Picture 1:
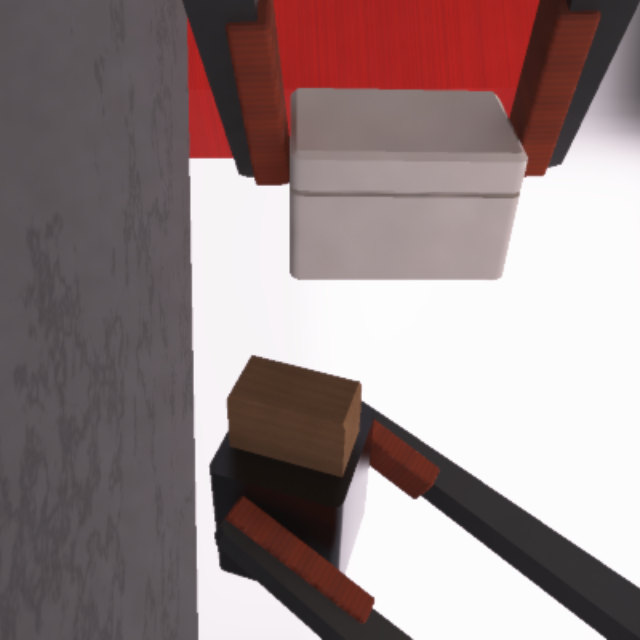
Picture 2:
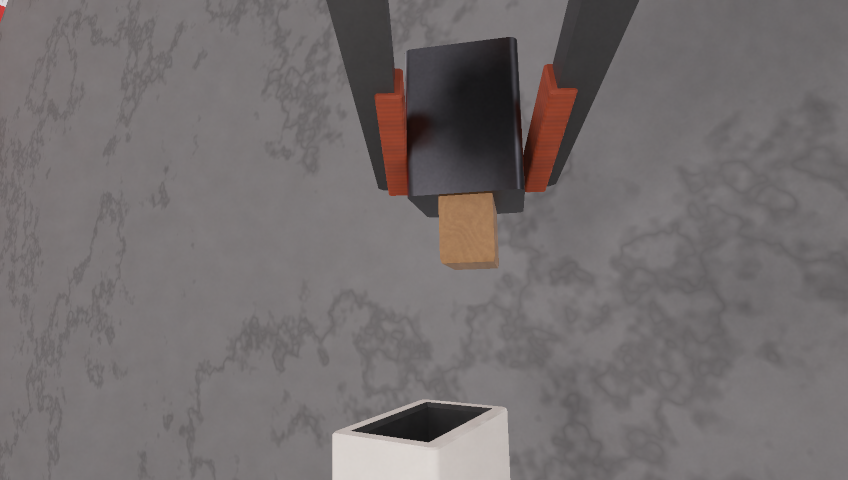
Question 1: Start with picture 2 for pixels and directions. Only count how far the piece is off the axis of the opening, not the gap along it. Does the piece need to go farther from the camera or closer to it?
Closer to the camera, by 13.2 mm.
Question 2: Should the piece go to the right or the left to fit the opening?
It should go to the left.
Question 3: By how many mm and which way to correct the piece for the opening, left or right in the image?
11.5 mm left
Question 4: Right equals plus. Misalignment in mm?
11.5 mm
